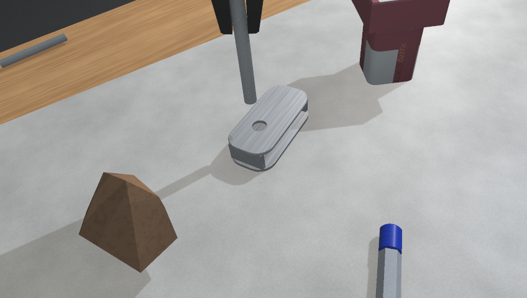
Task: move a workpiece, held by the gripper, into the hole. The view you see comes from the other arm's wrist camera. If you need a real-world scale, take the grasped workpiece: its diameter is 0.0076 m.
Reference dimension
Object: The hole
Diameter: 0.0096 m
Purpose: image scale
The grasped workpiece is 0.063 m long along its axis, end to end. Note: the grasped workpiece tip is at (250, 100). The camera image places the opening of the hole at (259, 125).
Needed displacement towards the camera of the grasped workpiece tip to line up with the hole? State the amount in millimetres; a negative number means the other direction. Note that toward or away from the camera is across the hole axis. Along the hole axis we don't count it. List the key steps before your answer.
Bottom at (250, 100), hole at (259, 125)
Gap along the axis ≈ 20.0 mm
Pushed straight in, it lands at (254, 124)
Its miss has a component of 1.7 px away from the camera
Scale that way ≈ 1.07 px/mm
Offset = 1.7 / 1.07 = 1.6 mm
Answer: 1.6
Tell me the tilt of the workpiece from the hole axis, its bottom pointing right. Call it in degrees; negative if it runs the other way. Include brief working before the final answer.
Bottom at (250, 100)
50 mm back along its center line: (240, 22)
If it were straight, that would be at (238, 23)
The difference has a component of 1.9 px right
At about 1.98 px/mm, that's 1.9 / 1.98 = 1.0 mm
Its top leans asin(1.0 / 50) = 1° that way, so its bottom points left
Answer: -1
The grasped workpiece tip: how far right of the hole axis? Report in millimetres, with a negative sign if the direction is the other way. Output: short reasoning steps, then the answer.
Bottom at (250, 100), hole at (259, 125)
Gap along the axis ≈ 20.0 mm
Pushed straight in, it lands at (254, 124)
Its miss has a component of 4.4 px left
Scale that way ≈ 1.57 px/mm
Offset = 4.4 / 1.57 = 2.8 mm
Answer: -2.8
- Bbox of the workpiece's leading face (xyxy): [244, 96, 256, 104]
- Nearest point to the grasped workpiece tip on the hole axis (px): (255, 101)
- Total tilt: 2°
